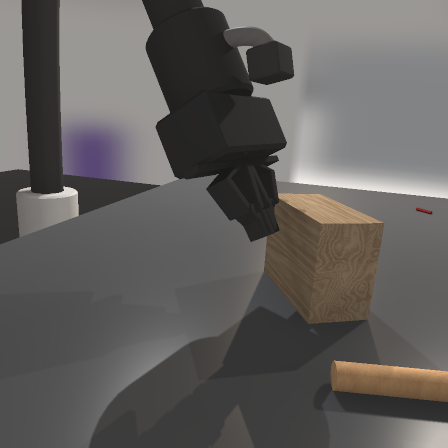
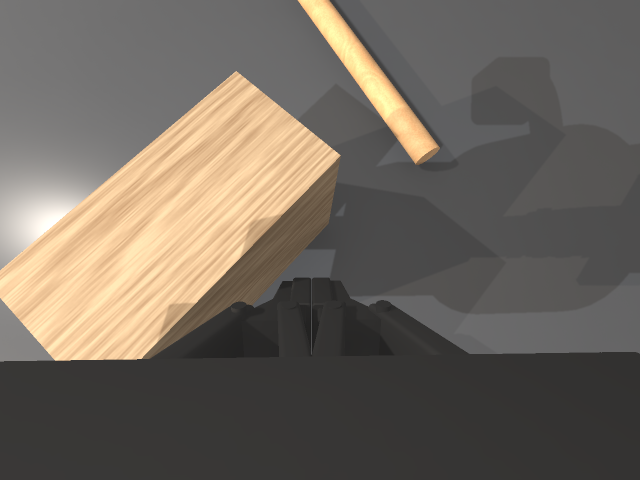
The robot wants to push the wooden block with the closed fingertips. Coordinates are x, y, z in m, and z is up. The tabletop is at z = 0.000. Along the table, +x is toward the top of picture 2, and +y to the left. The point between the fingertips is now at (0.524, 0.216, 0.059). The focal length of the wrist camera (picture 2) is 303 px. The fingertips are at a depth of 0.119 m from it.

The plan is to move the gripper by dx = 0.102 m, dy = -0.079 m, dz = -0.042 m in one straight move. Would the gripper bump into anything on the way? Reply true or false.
true
